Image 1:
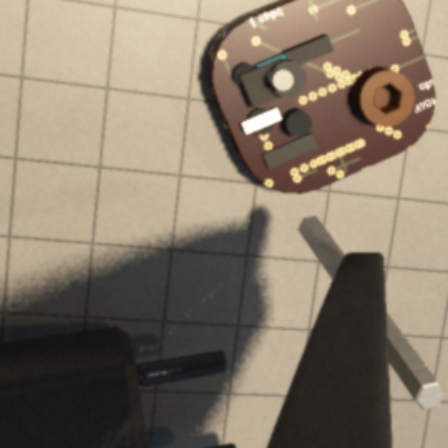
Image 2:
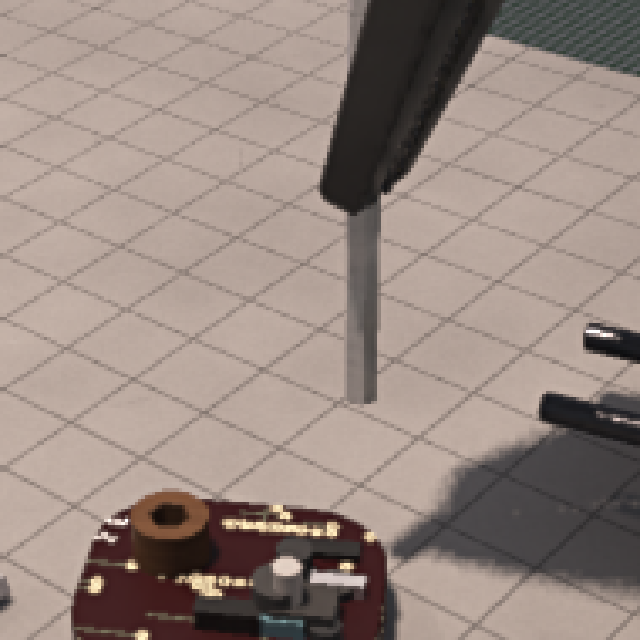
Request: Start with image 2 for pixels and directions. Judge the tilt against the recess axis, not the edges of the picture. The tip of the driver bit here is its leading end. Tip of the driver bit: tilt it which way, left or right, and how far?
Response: 1.6° to the right
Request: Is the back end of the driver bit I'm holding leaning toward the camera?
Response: No.
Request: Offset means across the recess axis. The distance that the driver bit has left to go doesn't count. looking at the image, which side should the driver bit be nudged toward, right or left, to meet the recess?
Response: left
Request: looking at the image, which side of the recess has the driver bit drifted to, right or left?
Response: right
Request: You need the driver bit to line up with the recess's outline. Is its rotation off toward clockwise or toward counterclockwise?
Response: It's off toward clockwise.
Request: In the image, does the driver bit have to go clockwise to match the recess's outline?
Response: No.
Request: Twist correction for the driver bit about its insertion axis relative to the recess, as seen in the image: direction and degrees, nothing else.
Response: counterclockwise 14.8°
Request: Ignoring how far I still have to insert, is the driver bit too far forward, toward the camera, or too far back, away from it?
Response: It's too far back.
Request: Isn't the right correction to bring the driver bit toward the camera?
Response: Yes
